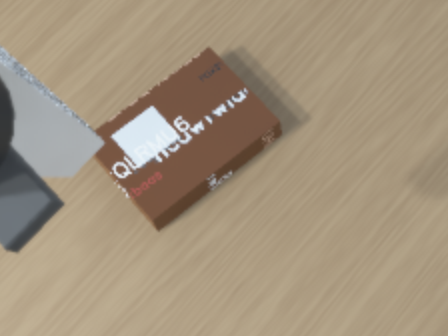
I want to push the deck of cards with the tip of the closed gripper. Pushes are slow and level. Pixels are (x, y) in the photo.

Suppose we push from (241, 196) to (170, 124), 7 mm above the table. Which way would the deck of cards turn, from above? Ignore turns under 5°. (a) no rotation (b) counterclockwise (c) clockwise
a
